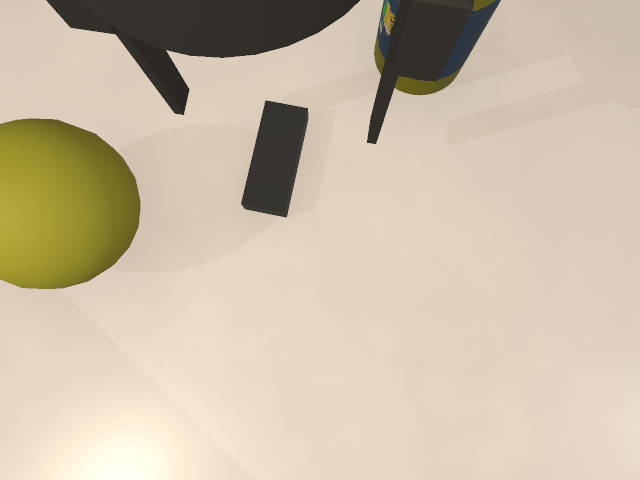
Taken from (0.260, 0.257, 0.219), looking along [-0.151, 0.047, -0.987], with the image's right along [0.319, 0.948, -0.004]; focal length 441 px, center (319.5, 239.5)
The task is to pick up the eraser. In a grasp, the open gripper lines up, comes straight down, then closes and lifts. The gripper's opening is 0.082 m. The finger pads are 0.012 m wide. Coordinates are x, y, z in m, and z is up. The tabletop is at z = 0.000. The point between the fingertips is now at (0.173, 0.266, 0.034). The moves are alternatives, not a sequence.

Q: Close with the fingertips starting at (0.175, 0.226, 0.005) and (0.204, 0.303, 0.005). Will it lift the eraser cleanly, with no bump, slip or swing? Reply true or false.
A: true

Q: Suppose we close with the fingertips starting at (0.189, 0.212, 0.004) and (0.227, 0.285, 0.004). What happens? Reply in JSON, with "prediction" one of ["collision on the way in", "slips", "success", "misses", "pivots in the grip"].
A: {"prediction": "success"}

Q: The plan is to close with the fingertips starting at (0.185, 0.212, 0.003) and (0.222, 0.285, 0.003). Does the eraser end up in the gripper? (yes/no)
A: yes

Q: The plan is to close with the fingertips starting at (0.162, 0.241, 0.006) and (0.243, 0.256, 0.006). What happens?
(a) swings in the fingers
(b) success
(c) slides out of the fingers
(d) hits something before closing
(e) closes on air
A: c

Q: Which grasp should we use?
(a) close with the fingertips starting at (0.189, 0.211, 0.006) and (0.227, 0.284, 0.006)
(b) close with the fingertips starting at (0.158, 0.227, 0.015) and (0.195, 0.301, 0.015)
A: (a)

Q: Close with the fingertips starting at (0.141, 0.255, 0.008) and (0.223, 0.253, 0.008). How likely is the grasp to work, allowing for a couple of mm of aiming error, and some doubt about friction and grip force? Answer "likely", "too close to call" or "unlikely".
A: too close to call

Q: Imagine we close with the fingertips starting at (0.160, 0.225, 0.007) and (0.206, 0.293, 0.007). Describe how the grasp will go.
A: It's held firmly, and lifts cleanly.

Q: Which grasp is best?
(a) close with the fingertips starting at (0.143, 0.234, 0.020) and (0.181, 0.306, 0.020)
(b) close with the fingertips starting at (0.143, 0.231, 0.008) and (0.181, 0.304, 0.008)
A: (b)

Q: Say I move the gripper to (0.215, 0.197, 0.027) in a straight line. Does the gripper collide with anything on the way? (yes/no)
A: yes
